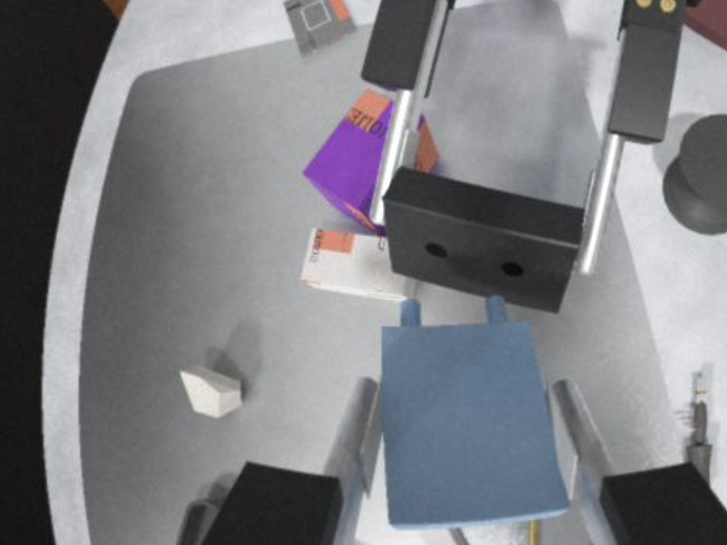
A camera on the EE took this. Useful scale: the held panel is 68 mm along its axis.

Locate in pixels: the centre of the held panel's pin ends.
[452, 302]

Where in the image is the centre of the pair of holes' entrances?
[473, 260]

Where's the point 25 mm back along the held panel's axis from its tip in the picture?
[459, 375]

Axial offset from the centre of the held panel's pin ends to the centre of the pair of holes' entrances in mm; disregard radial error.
16.6 mm

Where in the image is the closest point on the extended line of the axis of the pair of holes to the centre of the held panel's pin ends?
[459, 302]

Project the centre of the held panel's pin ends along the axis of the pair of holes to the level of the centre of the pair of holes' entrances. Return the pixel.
[466, 260]

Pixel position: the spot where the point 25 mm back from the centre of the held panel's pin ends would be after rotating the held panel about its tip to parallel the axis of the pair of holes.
[426, 372]
